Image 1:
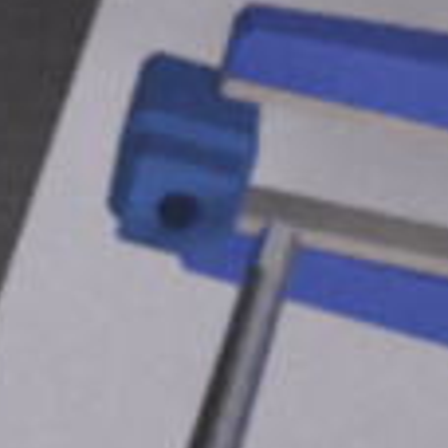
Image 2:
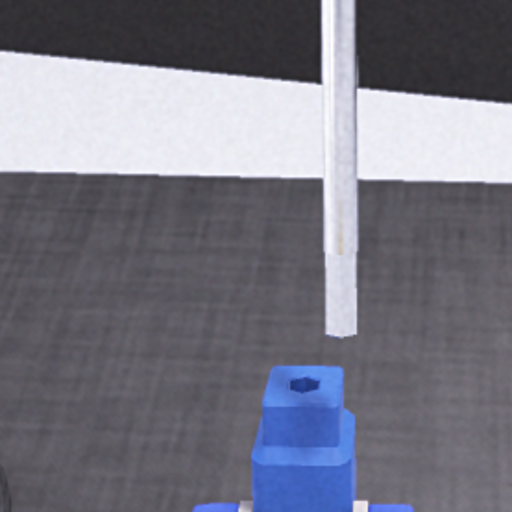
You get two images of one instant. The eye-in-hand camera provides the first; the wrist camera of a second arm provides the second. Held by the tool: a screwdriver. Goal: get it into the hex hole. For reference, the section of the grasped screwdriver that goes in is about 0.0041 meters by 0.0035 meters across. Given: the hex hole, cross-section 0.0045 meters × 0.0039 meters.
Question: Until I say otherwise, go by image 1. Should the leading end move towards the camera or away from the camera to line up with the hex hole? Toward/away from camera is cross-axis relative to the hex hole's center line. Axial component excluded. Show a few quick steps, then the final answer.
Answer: Image 1: leading end at (279, 237), hex hole at (177, 211)
Image 2: leading end at (342, 333), hex hole at (303, 383)
Let g be the gap along the axis, d the offset away from image 1's camera, and s the offset to the right in image 1
s ≈ 9.6 mm
In image 1 it looks 1.3 mm out along the axis: 0.44 g + 0.89 d - 0.04 s = 1.3
In image 2 it looks 5.5 mm out along the axis: 0.88 g - 0.05 d - 0.47 s = 5.5
Solving: g = 11.2 mm, d = -3.6 mm
Answer: away
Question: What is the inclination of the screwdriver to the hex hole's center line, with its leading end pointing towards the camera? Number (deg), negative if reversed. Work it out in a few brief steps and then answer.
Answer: If it were straight, the screwdriver would be seen about 27° from end-on
It's seen about 26° from end-on
Its back end leans 27 - 26 = 1° towards the camera, so its leading end points away from the camera
Answer: -1
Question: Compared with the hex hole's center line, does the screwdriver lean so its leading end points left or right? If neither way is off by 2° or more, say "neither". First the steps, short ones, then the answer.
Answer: Leading end at (279, 237)
30 mm back along its center line: (228, 403)
If it were straight, that would be at (273, 414)
The difference has a component of 46.2 px left
At about 12.79 px/mm, that's 46.2 / 12.79 = 3.6 mm
Its back end leans asin(3.6 / 30) = 7° that way, so its leading end points right
Answer: right
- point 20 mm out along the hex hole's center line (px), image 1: (164, 314)
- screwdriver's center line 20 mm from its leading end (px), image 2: (340, 165)
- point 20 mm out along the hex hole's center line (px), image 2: (301, 235)
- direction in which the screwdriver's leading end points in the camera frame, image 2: [0.01, 1.00, 0.09]
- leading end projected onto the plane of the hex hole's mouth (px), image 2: (342, 419)
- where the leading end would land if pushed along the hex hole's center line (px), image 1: (280, 184)
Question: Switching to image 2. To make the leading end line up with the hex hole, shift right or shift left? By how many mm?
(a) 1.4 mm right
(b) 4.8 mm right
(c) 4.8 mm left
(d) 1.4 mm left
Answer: c
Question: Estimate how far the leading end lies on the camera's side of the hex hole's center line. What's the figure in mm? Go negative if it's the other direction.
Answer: 9.1
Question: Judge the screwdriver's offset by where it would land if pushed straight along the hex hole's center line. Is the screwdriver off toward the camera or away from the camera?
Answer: toward the camera
